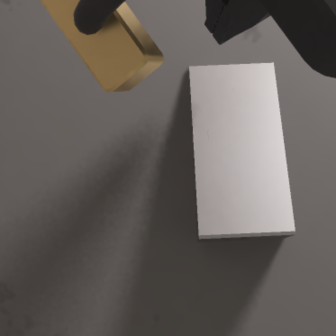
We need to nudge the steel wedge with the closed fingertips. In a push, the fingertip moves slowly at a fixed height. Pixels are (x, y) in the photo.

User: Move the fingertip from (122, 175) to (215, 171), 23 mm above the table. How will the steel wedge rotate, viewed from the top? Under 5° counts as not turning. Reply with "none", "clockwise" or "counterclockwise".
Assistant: none
